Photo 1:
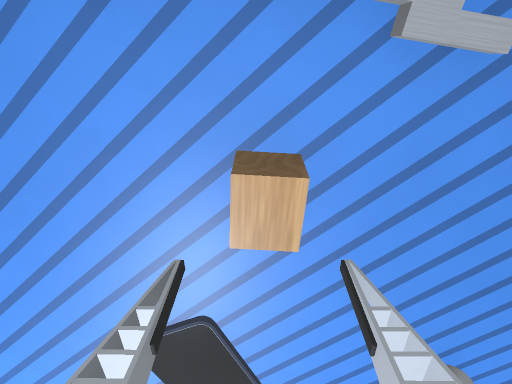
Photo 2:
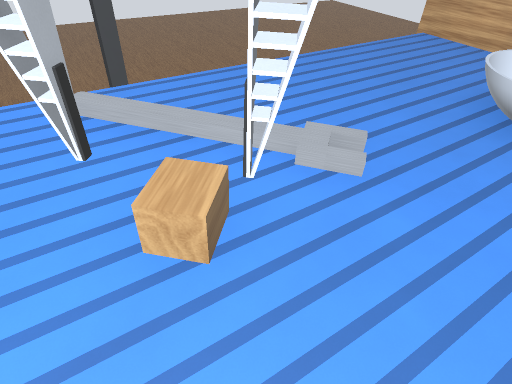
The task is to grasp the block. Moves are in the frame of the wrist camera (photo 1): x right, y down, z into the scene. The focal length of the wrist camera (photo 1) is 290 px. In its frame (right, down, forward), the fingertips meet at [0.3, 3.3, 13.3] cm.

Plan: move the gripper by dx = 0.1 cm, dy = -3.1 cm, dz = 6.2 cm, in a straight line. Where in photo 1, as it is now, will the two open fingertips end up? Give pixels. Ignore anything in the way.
[209, 194] and [314, 194]

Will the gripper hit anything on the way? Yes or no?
Yes

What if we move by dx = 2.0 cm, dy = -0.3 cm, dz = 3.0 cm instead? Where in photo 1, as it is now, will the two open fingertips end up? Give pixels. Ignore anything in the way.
[232, 245] and [359, 244]

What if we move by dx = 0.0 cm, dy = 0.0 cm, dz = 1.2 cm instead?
[190, 258] and [333, 258]
